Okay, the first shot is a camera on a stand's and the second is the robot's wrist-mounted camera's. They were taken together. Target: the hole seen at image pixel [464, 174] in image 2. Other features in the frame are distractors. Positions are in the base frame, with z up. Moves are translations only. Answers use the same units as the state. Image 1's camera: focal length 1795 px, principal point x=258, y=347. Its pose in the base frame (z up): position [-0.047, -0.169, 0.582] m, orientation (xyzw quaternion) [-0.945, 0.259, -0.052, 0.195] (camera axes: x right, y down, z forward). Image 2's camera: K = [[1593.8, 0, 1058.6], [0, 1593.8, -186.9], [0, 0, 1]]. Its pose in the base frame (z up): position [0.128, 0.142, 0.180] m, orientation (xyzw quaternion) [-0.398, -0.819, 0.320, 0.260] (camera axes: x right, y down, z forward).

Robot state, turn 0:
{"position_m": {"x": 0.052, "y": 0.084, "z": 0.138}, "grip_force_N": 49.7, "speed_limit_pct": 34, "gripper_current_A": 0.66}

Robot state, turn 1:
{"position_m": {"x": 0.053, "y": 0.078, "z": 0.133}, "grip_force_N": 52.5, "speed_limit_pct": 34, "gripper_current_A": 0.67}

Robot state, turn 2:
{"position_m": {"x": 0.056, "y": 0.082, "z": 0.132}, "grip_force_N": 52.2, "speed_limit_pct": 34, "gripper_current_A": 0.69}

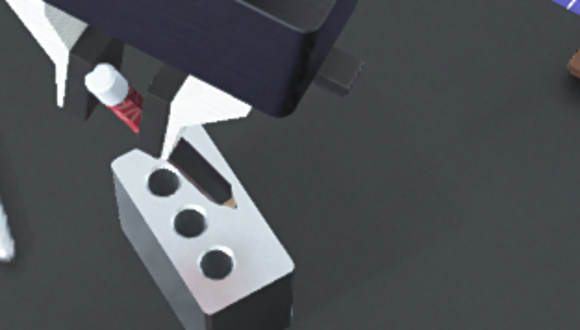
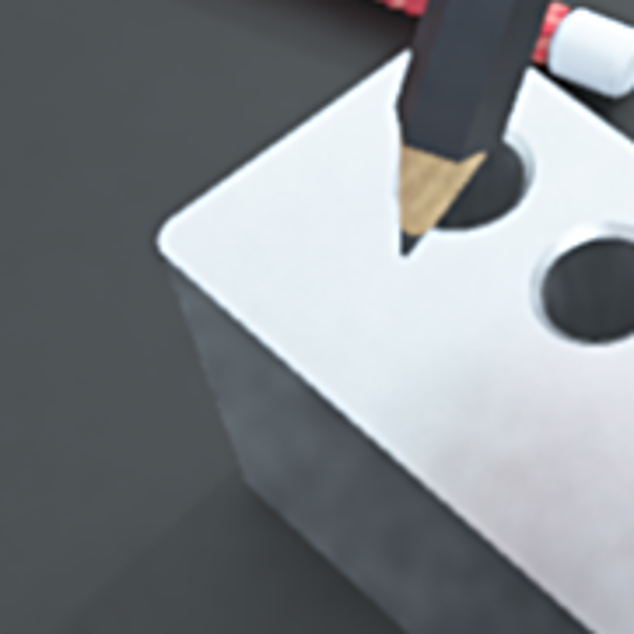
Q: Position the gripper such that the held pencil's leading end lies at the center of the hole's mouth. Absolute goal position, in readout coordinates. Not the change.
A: {"x": 0.043, "y": 0.073, "z": 0.120}
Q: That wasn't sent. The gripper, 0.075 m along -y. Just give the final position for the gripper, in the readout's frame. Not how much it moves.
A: {"x": 0.056, "y": 0.007, "z": 0.132}
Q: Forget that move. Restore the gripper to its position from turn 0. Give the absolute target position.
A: {"x": 0.052, "y": 0.084, "z": 0.138}
